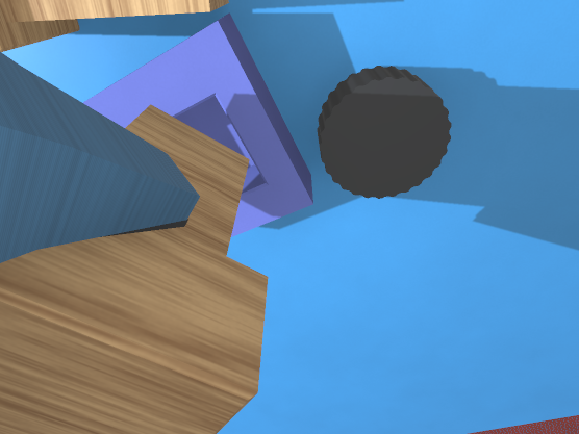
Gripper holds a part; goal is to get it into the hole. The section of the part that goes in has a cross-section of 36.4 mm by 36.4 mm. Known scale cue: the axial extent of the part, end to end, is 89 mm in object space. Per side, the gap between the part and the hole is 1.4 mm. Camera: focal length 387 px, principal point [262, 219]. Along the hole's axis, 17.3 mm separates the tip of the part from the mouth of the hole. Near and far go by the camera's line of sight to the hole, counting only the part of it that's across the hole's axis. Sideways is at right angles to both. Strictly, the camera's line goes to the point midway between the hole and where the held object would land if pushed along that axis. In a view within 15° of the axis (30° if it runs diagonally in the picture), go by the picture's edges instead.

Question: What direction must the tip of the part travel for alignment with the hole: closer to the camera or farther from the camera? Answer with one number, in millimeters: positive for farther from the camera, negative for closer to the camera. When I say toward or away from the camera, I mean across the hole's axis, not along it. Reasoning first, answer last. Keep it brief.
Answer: Leading end at [180, 174], hole at [198, 163]
Gap along the axis ≈ 17.3 mm
Pushed straight in, it lands at [191, 155]
Its miss has a component of 3.6 px closer to the camera
Scale that way ≈ 2.25 px/mm
Offset = 3.6 / 2.25 = 1.6 mm
=> 1.6

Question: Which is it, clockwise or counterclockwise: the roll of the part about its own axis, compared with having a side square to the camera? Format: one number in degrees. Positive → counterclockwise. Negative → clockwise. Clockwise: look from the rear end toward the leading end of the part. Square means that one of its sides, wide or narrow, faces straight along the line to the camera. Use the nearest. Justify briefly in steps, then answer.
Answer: Across its leading end, its midline runs from [132, 149] to [225, 198]
Square to the camera, that would run from [132, 148] to [224, 199]
So it's rolled about 2° counterclockwise
=> 2

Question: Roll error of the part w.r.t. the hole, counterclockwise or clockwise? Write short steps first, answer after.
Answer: Across its leading end, its midline runs from [132, 149] to [225, 198]
Matched to the hole, that would run from [149, 130] to [207, 214]
So it's rolled about 32° counterclockwise
=> Counterclockwise

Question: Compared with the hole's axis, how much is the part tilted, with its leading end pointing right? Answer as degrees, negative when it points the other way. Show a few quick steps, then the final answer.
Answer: Leading end at [180, 174]
50 mm back along its center line: [129, 264]
If it were straight, that would be at [129, 264]
The difference has a component of 0.0 px right
At about 4.19 px/mm, that's 0.0 / 4.19 = 0.0 mm
Its rear end leans asin(0.0 / 50) = 0° that way
=> 0

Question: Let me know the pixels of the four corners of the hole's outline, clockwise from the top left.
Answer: [129, 142], [214, 96], [265, 184], [185, 219]

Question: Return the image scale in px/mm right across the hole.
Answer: 2.6

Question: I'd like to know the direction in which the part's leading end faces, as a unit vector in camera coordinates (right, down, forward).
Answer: [0.07, -0.54, 0.84]
